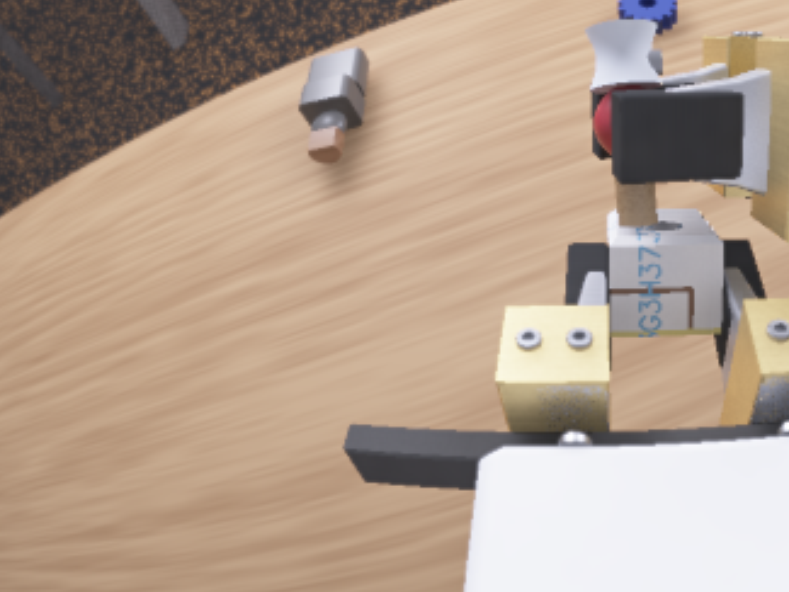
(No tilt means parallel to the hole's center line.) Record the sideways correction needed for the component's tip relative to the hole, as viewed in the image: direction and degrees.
Left, 4°

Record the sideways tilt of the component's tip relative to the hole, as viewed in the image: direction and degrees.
Right, 4°

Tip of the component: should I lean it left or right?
Left.

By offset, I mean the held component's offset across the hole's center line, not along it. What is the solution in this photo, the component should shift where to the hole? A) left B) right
B

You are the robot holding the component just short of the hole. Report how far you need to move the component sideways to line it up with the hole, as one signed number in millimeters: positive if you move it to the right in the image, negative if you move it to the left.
+5 mm

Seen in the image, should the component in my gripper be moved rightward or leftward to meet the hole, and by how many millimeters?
Rightward, 5 mm

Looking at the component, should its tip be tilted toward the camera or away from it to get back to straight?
away

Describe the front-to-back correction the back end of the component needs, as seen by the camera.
Leaning toward the camera
